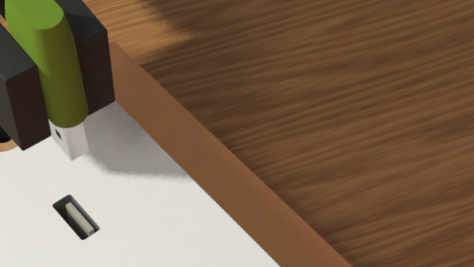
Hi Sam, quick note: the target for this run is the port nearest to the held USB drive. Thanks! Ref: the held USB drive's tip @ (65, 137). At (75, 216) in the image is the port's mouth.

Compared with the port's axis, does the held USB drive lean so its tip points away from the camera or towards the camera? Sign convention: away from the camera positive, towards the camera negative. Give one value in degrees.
+1

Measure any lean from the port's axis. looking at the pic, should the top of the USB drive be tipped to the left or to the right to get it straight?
right

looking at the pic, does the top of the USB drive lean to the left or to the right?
left

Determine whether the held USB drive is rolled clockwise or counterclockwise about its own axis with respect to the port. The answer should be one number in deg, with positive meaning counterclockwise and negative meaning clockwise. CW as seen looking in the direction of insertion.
-3

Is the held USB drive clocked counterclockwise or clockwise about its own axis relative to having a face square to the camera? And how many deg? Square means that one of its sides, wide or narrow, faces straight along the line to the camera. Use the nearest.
Counterclockwise, 21 degrees

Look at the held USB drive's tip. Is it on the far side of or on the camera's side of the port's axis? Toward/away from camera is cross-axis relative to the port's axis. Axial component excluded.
Camera's side

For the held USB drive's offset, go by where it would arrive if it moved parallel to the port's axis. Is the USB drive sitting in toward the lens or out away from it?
in

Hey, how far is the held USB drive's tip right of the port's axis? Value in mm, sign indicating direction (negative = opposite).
+0.9

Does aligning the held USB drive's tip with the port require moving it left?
Yes
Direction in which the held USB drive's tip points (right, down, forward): [0.07, 0.59, 0.80]
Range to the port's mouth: 22.3 cm

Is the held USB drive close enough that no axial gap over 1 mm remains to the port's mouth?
No
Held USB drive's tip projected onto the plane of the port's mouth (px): (81, 223)
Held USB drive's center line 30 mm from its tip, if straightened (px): (45, 32)
